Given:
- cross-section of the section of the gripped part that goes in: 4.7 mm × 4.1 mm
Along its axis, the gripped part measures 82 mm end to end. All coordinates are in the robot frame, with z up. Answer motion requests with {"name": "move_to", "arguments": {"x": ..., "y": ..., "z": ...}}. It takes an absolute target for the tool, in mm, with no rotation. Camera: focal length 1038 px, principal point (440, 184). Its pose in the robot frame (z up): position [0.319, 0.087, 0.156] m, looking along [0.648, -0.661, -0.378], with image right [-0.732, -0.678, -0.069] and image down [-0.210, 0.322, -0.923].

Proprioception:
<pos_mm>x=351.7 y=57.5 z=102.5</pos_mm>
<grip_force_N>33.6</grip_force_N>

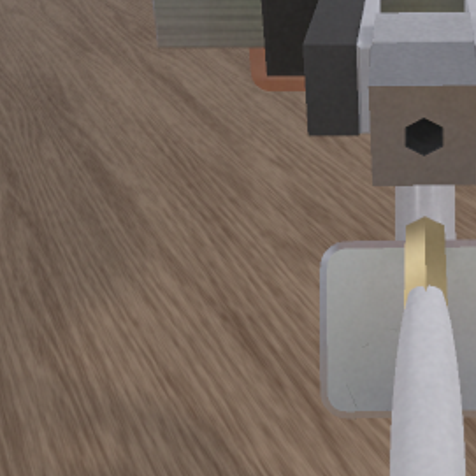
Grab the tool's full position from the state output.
x=351.7 y=57.5 z=102.5
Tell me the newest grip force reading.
33.6 N
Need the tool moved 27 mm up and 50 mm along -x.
{"name": "move_to", "arguments": {"x": 301.7, "y": 57.5, "z": 129.5}}
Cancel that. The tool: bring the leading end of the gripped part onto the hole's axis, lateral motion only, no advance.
{"name": "move_to", "arguments": {"x": 351.7, "y": 57.5, "z": 102.5}}
